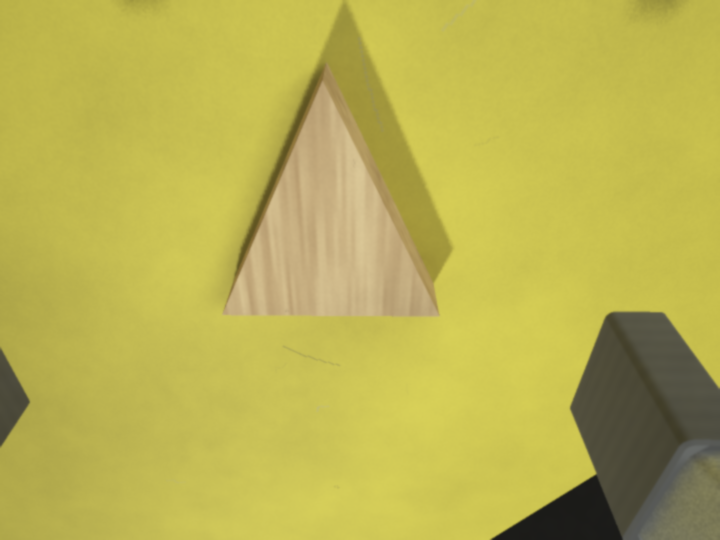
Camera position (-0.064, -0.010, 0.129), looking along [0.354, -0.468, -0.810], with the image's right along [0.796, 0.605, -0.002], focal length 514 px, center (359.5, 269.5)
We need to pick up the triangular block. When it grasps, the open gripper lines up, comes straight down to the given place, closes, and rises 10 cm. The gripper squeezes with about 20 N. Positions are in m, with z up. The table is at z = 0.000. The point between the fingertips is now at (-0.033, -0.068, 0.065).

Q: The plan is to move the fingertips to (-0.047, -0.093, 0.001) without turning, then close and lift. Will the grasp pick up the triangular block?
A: No

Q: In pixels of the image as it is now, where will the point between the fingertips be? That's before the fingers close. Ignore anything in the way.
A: (233, 225)

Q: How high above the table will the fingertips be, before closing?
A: 0.001 m

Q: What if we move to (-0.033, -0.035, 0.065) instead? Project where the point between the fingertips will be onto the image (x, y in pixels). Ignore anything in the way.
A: (423, 231)

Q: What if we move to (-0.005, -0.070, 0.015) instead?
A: (398, 271)

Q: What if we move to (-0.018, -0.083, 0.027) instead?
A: (329, 309)

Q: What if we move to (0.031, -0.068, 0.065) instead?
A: (541, 484)

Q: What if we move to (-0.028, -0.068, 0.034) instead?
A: (329, 269)

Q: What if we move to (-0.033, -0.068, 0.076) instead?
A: (290, 411)

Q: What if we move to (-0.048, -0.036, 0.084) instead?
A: (329, 253)

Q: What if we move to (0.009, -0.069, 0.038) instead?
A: (449, 353)
